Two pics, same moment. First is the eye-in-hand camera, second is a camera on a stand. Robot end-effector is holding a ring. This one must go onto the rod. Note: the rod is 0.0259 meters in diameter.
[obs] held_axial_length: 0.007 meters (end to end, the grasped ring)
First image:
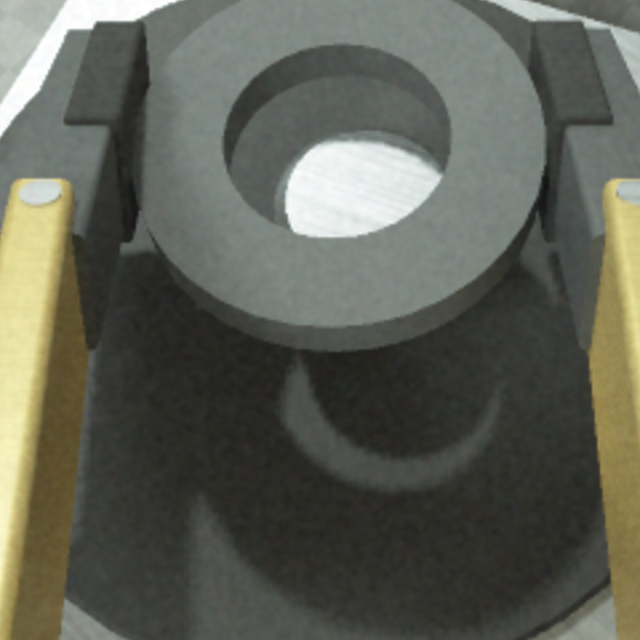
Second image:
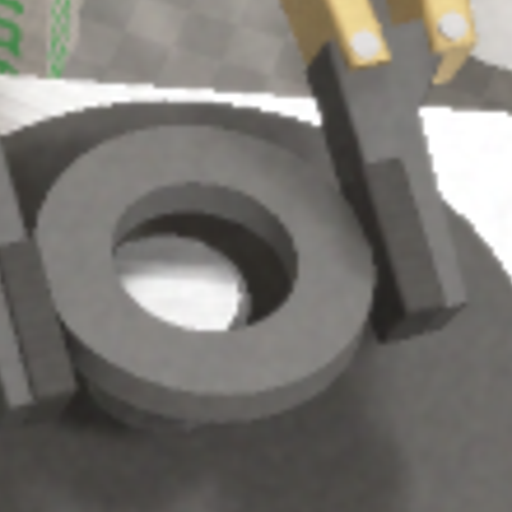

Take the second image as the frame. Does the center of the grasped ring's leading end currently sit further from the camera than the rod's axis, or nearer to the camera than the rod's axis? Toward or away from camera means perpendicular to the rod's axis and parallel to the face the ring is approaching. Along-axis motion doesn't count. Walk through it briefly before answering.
The second image: leading end at (198, 284), rod at (168, 292)
The first image: leading end at (340, 166), rod at (368, 199)
Let g be the gap along the axis, d the offset away from the second image's camera, and s the offset to the right in the second image
s ≈ 4.6 mm
In the second image it looks 1.7 mm out along the axis: 0.61 g + 0.79 d = 1.7
In the first image it looks 4.4 mm out along the axis: 0.5 g - 0.81 d + 0.3 s = 4.4
Solving: g = 4.2 mm, d = -1.1 mm
=> nearer

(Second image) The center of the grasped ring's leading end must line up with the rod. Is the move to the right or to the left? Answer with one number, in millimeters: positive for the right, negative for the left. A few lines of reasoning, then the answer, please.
Leading end at (198, 284), rod at (168, 292)
Gap along the axis ≈ 4.2 mm
Pushed straight on, it lands at (197, 301)
Its miss has a component of 29.1 px to the right
Scale that way ≈ 6.3 px/mm
Offset = 29.1 / 6.3 = 4.6 mm
=> -4.6

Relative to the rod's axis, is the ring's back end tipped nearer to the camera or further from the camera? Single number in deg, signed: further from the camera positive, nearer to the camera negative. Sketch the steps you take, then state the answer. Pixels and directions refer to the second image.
If it were straight, the ring would be seen about 38° from end-on
It's seen about 39° from end-on
Its back end leans 39 - 38 = 1° further from the camera, so its leading end points nearer to the camera
=> +1

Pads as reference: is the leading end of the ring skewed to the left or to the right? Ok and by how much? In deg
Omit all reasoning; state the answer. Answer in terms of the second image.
left, 4°

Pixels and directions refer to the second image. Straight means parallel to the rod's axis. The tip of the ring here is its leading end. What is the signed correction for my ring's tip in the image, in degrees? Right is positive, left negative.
4°

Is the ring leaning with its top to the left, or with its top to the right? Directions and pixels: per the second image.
Top to the right
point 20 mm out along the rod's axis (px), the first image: (371, 118)
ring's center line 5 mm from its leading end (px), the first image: (338, 146)
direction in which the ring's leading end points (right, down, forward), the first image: [0.07, 0.56, 0.82]
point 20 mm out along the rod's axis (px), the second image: (175, 213)
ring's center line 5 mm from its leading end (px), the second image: (202, 265)
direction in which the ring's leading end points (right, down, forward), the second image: [-0.08, 0.73, 0.67]
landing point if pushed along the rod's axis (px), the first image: (340, 181)
